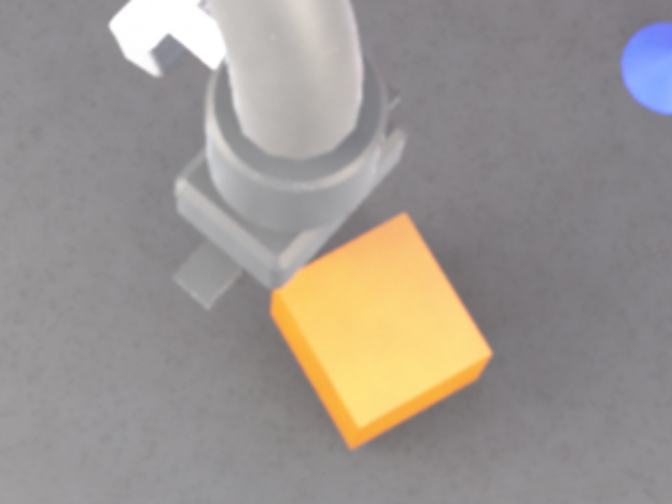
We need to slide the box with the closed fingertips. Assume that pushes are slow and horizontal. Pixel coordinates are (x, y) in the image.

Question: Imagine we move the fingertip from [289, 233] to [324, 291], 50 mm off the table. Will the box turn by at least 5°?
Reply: Yes
